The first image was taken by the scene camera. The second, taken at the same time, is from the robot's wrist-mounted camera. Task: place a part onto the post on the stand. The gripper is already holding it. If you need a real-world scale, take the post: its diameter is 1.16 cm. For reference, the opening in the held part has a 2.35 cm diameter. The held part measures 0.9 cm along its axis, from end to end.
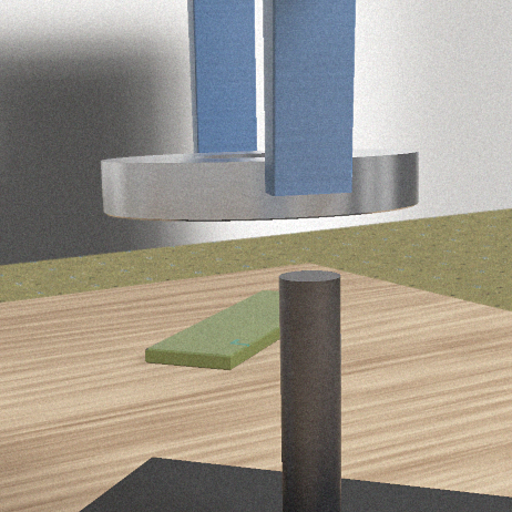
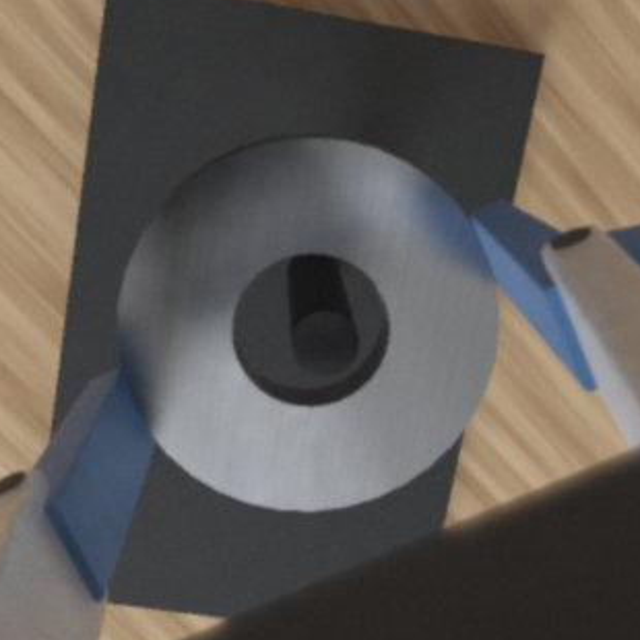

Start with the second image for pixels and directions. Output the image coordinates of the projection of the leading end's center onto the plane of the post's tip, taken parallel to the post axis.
(304, 296)
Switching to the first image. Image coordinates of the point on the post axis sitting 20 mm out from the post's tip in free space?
(308, 167)
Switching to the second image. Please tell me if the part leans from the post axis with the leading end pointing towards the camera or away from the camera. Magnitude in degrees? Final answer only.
1° away
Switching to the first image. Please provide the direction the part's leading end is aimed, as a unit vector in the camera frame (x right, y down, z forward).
[0.03, 0.98, 0.21]
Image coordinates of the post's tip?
(309, 275)
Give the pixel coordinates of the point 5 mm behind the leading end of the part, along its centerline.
(260, 178)
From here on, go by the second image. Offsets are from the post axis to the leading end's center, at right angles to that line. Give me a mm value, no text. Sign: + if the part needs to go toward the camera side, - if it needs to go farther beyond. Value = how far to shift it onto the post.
-8.8
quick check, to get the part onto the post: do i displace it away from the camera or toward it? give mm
away from the camera, 8.8 mm
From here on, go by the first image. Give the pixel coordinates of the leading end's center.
(260, 206)
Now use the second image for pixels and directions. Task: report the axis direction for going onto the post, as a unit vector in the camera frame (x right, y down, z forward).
[-0.05, -0.23, 0.97]
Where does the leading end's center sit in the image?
(306, 316)
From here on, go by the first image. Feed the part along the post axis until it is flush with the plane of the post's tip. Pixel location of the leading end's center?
(262, 278)
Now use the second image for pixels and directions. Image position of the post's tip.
(325, 344)
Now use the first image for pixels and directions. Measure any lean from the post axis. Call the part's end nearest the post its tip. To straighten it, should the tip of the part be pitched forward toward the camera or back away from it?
The tip should be pitched back away from the camera.
